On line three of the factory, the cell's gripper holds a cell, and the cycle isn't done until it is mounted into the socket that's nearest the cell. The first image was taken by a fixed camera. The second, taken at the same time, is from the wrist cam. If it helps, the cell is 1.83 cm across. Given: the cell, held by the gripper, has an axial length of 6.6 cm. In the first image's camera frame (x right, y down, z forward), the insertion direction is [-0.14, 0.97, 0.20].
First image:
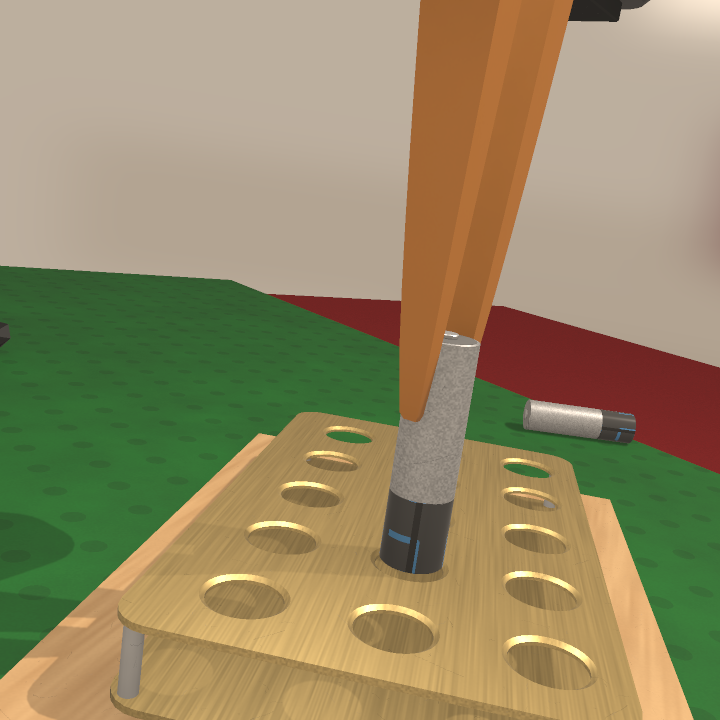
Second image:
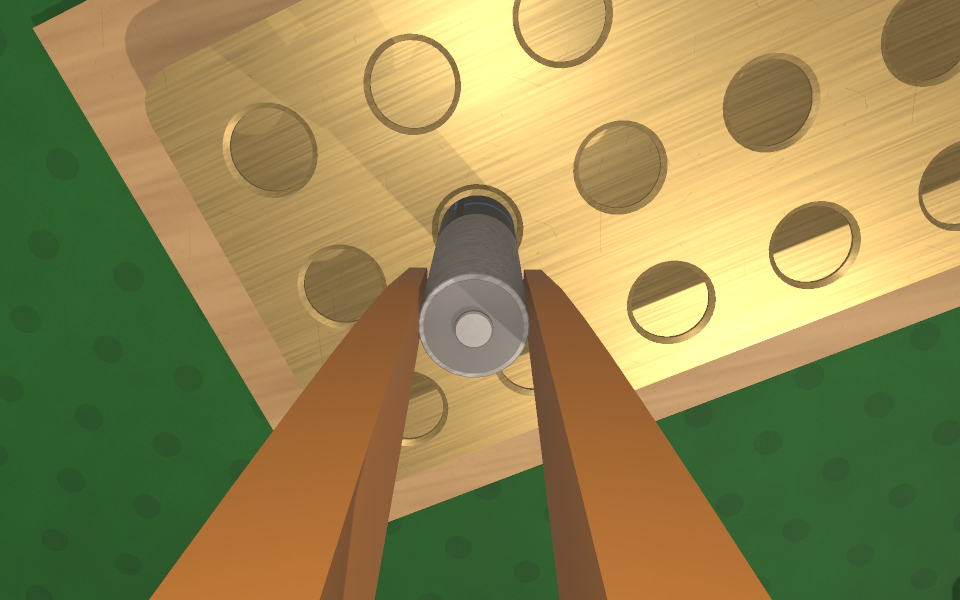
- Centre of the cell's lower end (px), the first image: [410, 560]
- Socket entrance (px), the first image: [409, 563]
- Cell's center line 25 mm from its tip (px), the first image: [424, 477]
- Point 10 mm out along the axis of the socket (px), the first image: [414, 530]
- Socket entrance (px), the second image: [477, 229]
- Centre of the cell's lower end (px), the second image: [477, 231]
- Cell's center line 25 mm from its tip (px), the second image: [476, 260]
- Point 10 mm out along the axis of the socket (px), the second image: [477, 240]
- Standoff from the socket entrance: 1 mm
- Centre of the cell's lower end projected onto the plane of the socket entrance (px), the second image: [477, 230]
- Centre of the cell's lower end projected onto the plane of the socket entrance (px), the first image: [410, 563]
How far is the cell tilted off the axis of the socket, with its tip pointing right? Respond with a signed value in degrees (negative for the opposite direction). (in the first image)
0
